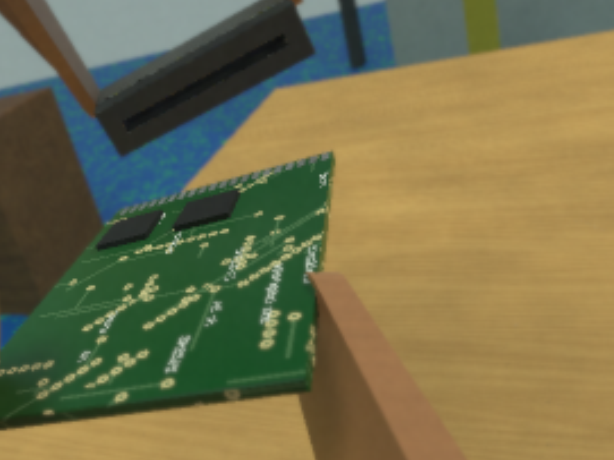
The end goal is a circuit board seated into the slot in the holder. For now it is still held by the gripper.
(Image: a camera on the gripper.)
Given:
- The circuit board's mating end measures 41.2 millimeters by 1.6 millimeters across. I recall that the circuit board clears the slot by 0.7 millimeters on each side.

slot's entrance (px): (203, 84)
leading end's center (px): (219, 185)
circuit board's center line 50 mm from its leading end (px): (134, 346)
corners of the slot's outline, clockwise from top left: (122, 121), (282, 33), (288, 45), (128, 132)
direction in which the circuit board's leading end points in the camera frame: [0.29, -0.40, 0.87]
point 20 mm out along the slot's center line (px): (210, 109)
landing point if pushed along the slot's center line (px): (201, 114)
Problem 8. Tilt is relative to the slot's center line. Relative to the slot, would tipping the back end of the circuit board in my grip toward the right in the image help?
Yes
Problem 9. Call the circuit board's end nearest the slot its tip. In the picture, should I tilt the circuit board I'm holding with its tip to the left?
Yes
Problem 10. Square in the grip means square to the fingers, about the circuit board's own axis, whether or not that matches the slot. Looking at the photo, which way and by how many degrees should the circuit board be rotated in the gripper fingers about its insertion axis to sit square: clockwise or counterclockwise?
clockwise, 22.3°
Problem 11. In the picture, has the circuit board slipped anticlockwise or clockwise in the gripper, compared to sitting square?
anticlockwise
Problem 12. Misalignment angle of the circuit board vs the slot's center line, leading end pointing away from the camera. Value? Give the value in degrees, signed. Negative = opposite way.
+6.6
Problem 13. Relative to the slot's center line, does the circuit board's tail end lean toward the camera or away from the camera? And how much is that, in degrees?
toward, 6.6°
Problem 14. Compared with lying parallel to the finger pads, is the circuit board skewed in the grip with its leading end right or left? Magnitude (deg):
right, 16.8°
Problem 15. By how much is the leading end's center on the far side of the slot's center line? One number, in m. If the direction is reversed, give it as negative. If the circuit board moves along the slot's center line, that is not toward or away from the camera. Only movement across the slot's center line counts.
+0.0070
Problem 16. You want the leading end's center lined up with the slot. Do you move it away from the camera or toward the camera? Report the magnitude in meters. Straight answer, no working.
toward, 0.0070 m
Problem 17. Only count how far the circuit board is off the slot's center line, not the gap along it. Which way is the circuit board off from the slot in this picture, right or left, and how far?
Left, 2.4 mm
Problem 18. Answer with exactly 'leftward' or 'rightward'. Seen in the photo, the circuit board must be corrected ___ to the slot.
rightward
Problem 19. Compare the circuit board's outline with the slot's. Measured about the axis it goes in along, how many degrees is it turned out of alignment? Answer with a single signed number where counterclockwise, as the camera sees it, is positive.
-6.7 degrees
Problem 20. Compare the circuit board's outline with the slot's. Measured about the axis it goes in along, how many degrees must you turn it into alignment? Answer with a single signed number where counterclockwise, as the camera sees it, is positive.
+6.7 degrees
